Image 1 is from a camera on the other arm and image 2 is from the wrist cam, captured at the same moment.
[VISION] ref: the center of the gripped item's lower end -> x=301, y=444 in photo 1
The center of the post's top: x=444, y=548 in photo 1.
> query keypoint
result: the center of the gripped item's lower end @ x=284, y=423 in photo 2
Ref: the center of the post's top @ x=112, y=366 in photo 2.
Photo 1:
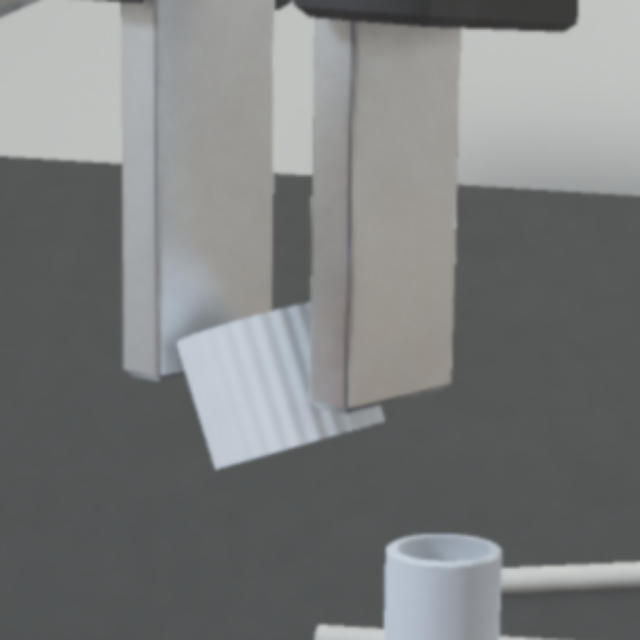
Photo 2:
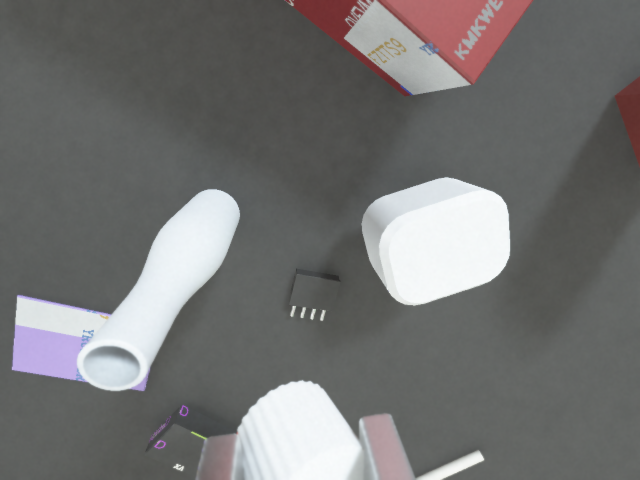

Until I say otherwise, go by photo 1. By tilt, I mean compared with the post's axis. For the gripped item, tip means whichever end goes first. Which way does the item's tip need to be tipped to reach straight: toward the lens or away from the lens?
Away from the lens, by 12°.

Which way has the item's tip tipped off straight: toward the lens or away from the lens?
Toward the lens, by 12°.

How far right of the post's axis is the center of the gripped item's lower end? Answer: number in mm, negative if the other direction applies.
-14.0

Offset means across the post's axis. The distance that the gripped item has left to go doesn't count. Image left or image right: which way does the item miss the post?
Image left

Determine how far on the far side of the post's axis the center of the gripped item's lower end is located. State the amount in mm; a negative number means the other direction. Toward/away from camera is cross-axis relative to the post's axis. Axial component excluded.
27.3

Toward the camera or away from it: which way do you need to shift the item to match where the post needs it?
Toward

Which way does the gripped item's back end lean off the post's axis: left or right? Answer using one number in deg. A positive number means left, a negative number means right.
18

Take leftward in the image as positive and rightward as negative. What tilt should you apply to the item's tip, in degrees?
18°
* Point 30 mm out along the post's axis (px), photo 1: x=454, y=227
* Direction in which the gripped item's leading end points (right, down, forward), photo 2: [-0.48, -0.30, 0.83]
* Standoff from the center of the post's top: 3.4 mm
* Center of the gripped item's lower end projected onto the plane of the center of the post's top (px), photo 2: x=284, y=407
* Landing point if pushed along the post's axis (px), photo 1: x=300, y=476

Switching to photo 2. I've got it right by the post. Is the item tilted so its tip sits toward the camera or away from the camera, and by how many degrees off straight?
Tip away from the camera, 8°

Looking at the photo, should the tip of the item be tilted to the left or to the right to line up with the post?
To the right.
